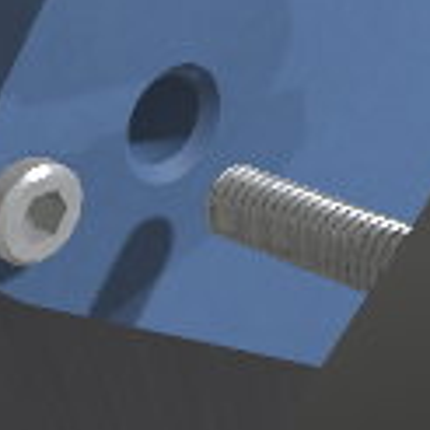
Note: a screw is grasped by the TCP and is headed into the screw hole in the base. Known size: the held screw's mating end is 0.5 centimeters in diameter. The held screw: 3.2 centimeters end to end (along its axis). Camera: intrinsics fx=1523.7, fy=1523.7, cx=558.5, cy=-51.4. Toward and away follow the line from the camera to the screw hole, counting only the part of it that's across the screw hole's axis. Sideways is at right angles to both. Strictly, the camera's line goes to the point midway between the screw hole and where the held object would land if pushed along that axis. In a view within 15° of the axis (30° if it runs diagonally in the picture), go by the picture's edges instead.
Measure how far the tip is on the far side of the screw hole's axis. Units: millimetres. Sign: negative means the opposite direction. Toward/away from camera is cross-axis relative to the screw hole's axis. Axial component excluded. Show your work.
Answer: Tip at (229, 199), screw hole at (174, 124)
Gap along the axis ≈ 4.3 mm
Pushed straight in, it lands at (183, 179)
Its miss has a component of 31.9 px farther from the camera
Scale that way ≈ 9.86 px/mm
Offset = 31.9 / 9.86 = 3.2 mm
Final answer: 3.2
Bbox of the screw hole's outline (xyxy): [137, 78, 209, 169]
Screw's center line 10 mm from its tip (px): (348, 243)
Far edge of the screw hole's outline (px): (202, 136)
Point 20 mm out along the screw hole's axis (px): (411, 223)
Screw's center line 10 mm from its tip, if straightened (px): (345, 250)
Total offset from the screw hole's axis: 4.5 mm
